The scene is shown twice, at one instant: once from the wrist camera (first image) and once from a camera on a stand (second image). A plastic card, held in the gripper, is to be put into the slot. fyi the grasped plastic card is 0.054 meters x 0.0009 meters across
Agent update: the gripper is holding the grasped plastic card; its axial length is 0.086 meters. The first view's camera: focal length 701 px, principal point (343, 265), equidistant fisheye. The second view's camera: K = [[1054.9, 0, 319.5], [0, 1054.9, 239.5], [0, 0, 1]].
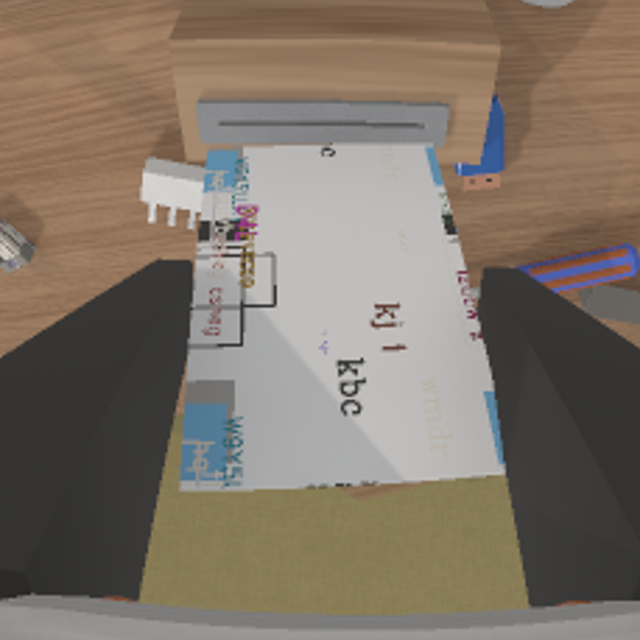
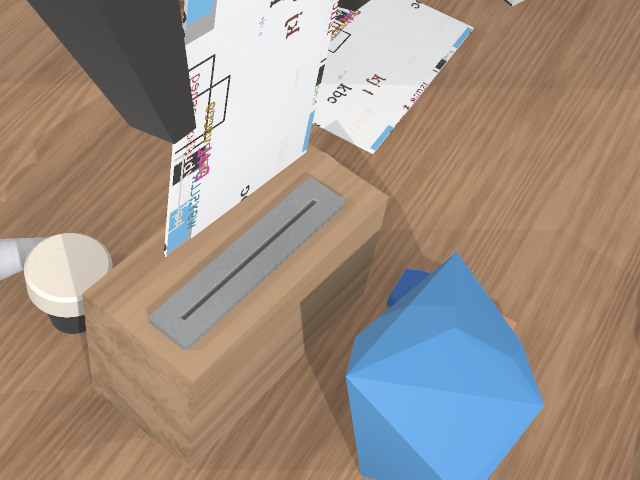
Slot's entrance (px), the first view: (321, 124)
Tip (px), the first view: (321, 145)
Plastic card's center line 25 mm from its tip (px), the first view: (326, 218)
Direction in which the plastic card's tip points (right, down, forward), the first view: [-0.07, -0.74, 0.67]
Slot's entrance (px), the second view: (252, 255)
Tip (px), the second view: (238, 201)
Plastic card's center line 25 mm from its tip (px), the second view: (249, 130)
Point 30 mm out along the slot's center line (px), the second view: (260, 183)
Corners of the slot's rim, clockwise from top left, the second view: (183, 314), (311, 200), (314, 203), (187, 317)
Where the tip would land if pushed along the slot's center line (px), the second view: (235, 242)
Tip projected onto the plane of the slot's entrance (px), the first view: (322, 104)
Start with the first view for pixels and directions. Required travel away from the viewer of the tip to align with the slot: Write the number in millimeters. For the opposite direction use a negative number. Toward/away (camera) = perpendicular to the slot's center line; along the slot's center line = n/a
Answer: 6.3
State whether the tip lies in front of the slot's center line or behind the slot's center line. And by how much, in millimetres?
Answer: In front, 6.3 mm
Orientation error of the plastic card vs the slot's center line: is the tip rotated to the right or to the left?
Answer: Left
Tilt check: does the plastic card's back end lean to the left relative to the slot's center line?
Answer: No
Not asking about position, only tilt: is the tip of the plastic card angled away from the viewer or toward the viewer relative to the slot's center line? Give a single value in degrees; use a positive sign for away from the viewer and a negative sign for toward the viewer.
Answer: 0
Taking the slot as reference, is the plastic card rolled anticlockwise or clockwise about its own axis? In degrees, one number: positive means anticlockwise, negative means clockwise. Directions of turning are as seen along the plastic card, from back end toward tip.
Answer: -1
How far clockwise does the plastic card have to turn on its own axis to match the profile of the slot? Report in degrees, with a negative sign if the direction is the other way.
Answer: -1
